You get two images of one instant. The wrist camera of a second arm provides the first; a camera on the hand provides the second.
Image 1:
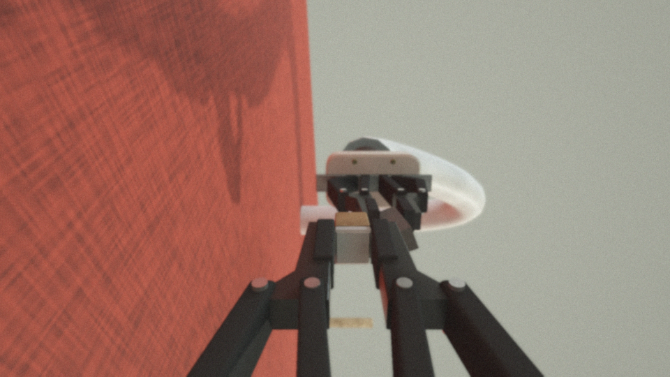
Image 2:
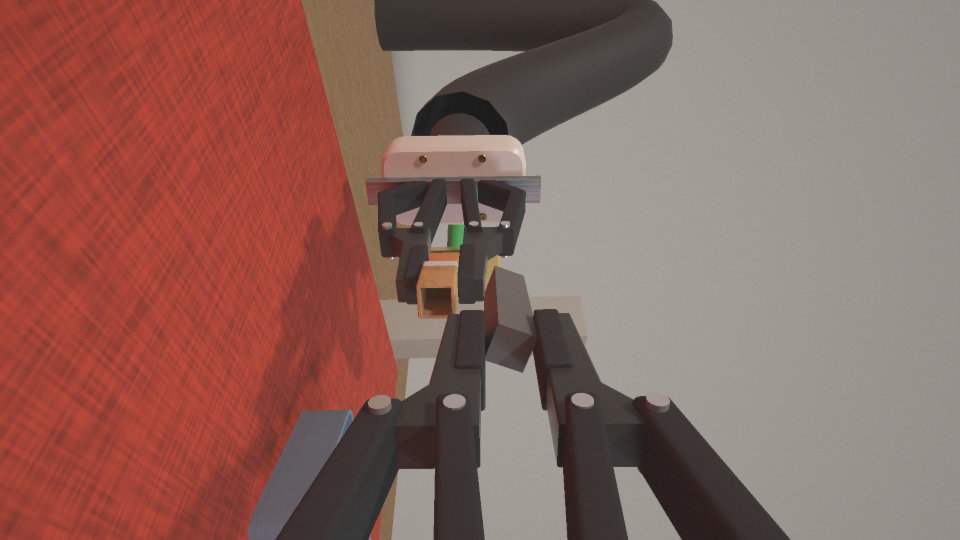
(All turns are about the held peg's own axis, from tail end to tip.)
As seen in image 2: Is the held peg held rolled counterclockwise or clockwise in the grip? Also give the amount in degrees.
21° clockwise
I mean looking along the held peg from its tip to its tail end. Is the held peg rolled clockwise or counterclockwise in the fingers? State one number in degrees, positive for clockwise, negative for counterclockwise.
-21
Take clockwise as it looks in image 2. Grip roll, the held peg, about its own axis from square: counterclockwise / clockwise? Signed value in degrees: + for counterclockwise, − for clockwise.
-21
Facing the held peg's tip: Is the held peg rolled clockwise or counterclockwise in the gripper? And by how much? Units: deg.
21° counterclockwise
